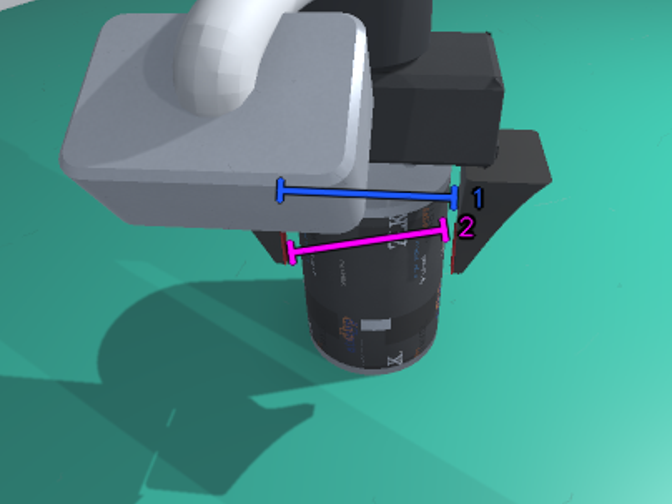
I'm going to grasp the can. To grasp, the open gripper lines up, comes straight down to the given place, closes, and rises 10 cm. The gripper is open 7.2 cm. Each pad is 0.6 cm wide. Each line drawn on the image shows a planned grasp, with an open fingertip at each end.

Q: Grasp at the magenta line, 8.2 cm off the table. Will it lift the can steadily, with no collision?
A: No
